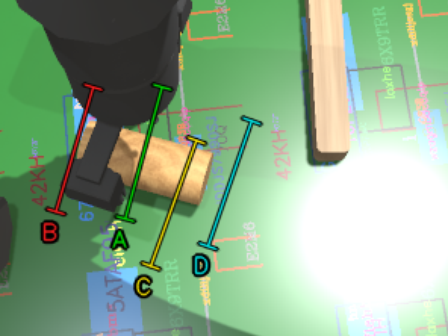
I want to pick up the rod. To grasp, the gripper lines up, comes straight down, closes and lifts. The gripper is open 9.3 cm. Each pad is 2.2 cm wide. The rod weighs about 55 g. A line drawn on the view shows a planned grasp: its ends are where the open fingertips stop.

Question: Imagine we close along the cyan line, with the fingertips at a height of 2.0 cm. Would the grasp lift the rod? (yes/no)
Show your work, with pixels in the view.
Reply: Open fingertips: (208, 246) and (251, 121)
Way in: clear.
Between the pads: nothing. They close 0.4 cm to the side of it.
Answer: no
